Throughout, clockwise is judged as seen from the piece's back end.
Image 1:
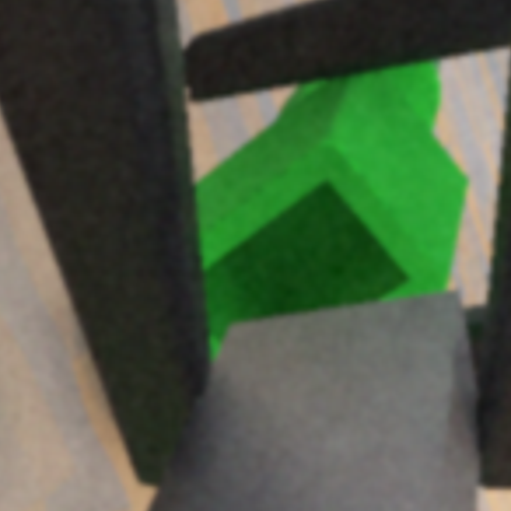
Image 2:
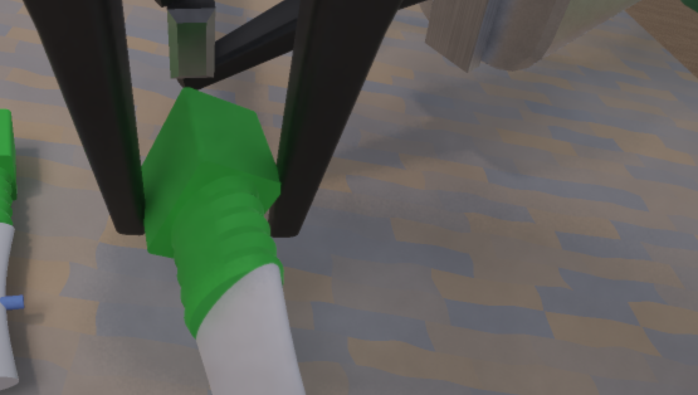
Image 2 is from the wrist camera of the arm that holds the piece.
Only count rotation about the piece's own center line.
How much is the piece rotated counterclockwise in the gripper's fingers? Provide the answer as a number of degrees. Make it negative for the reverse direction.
-27
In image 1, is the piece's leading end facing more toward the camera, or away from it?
toward
